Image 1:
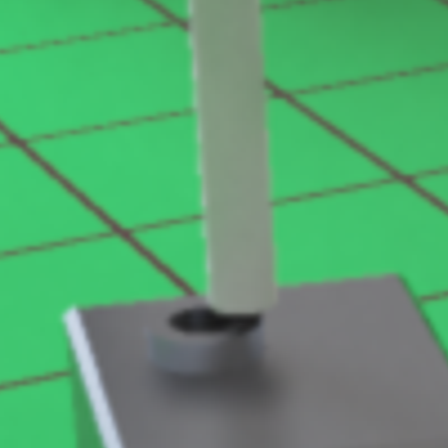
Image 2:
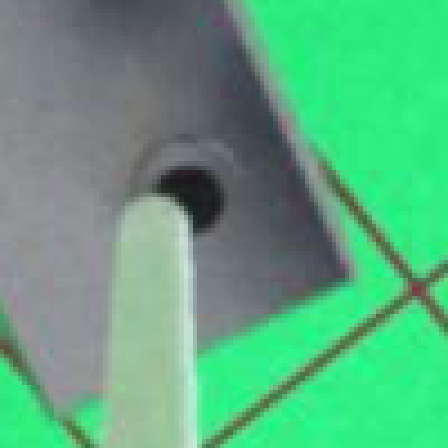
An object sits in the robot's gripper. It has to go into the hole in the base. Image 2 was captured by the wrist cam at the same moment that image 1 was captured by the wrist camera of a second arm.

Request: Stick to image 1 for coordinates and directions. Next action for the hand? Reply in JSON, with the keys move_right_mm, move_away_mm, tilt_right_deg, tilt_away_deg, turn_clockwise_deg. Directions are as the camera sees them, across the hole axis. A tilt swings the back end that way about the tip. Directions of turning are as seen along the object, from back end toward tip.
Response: {"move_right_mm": -4.1, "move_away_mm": -1.5, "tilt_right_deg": 0, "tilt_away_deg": 0, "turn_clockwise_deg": 0}
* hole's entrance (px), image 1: (204, 320)
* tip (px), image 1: (243, 301)
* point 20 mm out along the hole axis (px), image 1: (191, 133)
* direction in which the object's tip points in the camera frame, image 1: [0.02, 0.87, 0.49]
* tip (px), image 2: (153, 229)
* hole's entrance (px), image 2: (187, 201)
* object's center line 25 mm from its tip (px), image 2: (152, 293)
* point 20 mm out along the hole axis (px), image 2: (189, 248)
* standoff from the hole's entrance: 1 mm
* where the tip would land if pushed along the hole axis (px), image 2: (153, 226)
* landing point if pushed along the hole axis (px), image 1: (244, 312)

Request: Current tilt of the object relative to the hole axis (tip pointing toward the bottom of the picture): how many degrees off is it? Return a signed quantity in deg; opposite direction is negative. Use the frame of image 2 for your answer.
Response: 0.0

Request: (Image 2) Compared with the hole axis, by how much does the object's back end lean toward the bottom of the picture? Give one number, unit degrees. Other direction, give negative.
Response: 0.0
